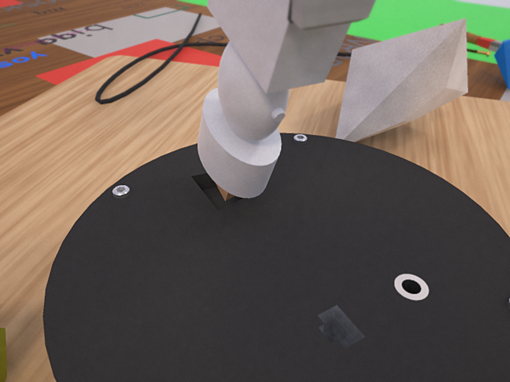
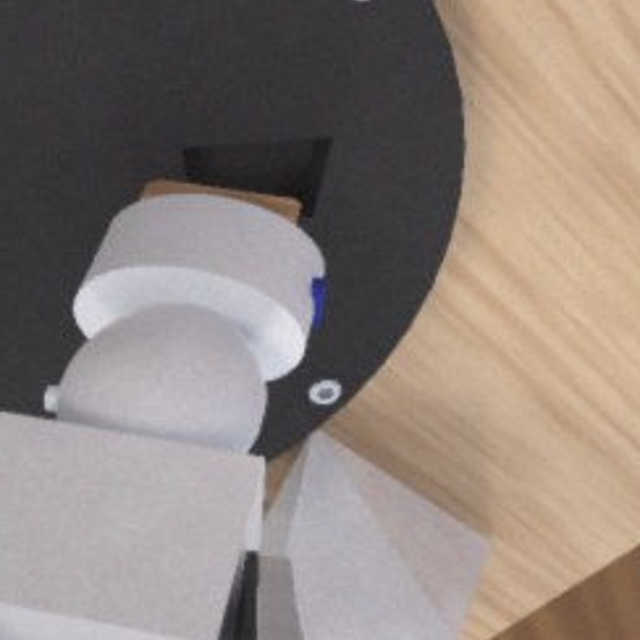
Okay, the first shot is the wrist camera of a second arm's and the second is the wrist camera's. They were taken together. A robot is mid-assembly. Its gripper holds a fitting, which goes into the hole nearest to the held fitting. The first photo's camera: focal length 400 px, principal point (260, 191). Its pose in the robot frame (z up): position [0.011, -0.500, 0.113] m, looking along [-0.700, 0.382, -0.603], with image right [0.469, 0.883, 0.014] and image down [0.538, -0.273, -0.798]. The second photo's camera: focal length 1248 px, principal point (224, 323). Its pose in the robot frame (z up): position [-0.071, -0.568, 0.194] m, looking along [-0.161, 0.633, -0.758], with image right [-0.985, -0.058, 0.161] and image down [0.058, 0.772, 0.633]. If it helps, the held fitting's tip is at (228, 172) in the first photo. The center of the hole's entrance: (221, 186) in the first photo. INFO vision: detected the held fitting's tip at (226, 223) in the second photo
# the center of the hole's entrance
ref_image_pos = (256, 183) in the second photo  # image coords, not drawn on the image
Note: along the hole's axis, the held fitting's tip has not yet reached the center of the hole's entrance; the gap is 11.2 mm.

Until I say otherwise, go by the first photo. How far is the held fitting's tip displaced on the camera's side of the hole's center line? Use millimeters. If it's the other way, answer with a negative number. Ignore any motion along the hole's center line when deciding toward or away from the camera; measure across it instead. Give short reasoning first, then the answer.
The first photo: tip at (228, 172), hole at (221, 186)
The second photo: tip at (226, 223), hole at (256, 183)
Let g be the gap along the axis, d the offset away from the first photo's camera, and s the offset to the right in the first photo
s ≈ 2.9 mm
In the first photo it looks 5.2 mm out along the axis: 0.81 g + 0.59 d - 0.01 s = 5.2
In the second photo it looks -6.8 mm across the axis (right is positive): 0.74 d - 0.67 s = -6.8
Solving: g = 11.2 mm, d = -6.6 mm
So: 6.6
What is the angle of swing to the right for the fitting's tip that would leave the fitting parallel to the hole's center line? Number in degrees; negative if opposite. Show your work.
Tip at (228, 172)
50 mm back along its center line: (257, 66)
If it were straight, that would be at (223, 36)
The difference has a component of 31.0 px to the right
At about 3.43 px/mm, that's 31.0 / 3.43 = 9.0 mm
Its rear end leans asin(9.0 / 50) = 10° that way, so its tip points to the left
So: 10
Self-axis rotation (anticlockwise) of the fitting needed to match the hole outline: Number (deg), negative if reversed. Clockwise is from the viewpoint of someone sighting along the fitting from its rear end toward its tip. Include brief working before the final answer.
Across its tip, its midline runs from (212, 177) to (244, 168)
Matched to the hole, that would run from (212, 177) to (244, 168)
So it's rolled about 0°
So: 0
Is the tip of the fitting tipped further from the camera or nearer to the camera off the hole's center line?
further
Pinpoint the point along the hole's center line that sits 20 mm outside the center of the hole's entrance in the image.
(219, 144)
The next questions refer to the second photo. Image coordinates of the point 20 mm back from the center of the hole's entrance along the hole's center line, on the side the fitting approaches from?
(278, 251)
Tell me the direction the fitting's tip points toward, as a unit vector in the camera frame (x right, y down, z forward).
[0.21, -0.64, 0.74]
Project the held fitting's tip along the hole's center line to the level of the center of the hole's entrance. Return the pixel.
(215, 185)
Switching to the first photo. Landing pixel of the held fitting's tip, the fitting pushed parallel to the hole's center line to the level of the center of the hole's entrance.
(229, 195)
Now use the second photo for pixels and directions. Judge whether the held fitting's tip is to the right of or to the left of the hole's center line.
left
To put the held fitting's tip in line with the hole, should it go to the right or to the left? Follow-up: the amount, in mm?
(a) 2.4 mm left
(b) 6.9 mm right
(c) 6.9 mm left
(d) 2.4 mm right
b
